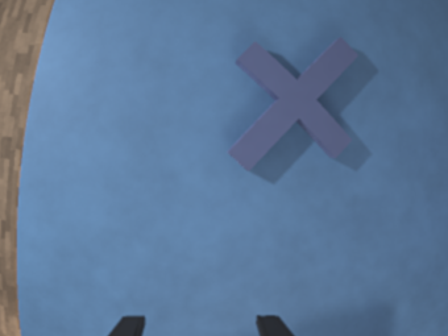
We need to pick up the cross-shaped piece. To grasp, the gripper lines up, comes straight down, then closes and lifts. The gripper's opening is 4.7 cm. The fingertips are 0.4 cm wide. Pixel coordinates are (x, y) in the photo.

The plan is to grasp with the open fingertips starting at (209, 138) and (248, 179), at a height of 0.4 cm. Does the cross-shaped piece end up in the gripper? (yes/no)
no
